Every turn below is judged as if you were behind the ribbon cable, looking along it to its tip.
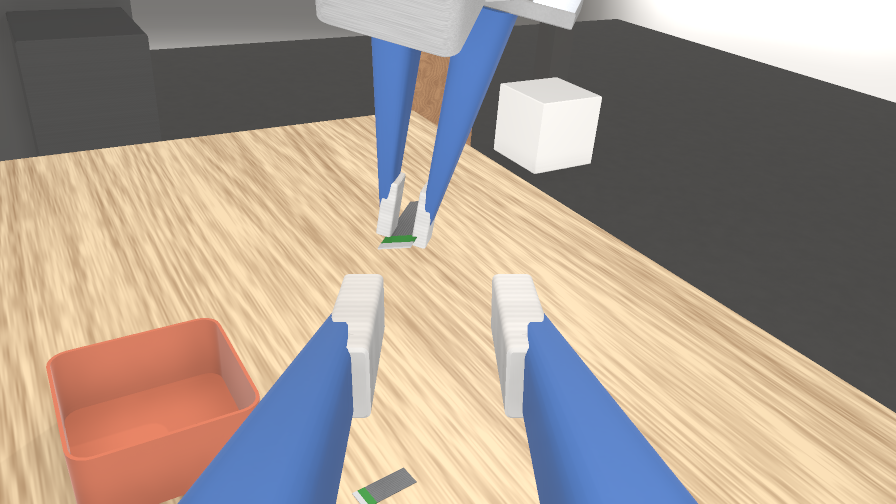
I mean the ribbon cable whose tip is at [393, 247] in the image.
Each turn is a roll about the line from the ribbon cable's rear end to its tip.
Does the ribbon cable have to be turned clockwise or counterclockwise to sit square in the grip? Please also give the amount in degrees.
Counterclockwise, 25 deg
